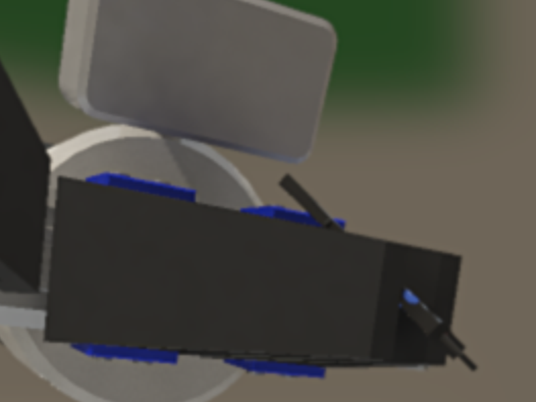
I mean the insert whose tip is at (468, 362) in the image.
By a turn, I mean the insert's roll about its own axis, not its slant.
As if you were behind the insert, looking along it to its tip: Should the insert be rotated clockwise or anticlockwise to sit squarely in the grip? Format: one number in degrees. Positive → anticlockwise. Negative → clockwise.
-29.2

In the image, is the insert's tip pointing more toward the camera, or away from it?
Toward

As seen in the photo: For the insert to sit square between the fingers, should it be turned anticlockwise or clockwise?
Anticlockwise

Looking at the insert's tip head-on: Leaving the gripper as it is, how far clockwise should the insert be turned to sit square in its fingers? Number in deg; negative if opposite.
-29.2

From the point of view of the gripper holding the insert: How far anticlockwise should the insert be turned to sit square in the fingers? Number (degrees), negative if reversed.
-29.2
